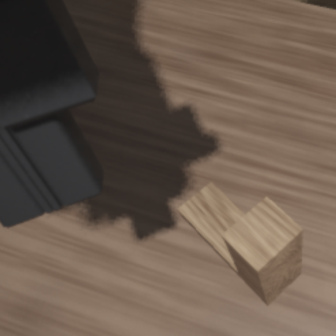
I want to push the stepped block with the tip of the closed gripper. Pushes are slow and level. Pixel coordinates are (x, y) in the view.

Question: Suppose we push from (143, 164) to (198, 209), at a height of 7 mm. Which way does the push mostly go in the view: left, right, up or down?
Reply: right

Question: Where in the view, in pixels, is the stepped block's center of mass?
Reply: (254, 248)

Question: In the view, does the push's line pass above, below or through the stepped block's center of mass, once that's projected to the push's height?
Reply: Through it

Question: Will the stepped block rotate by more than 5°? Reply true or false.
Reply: false
